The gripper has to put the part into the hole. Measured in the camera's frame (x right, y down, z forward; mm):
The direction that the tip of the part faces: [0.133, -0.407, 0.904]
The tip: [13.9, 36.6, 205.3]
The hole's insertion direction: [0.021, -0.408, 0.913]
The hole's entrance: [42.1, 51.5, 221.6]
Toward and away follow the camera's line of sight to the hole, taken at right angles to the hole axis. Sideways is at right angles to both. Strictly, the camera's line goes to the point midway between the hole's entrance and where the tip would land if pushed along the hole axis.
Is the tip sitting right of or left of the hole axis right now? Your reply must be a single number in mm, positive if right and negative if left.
-24
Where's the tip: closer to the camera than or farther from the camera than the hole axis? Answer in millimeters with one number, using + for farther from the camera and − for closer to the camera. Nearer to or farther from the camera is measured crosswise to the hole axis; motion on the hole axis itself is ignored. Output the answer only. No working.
-25
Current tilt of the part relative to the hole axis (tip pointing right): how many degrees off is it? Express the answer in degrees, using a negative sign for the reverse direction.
6
